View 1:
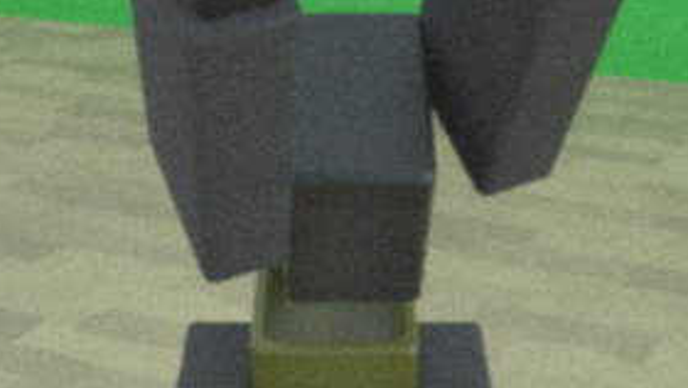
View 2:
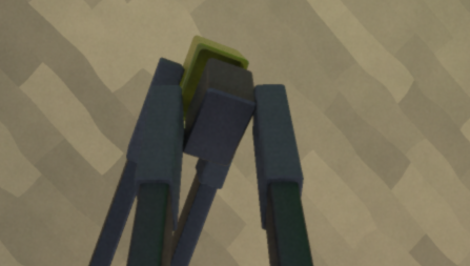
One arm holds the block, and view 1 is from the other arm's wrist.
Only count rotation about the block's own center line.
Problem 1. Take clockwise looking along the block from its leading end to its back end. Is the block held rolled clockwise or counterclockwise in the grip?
counterclockwise
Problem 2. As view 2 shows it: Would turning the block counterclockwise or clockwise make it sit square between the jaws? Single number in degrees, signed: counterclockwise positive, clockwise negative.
21.3
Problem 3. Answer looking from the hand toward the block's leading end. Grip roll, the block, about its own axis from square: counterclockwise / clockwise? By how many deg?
21.3 degrees clockwise
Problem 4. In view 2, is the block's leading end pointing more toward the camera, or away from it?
away
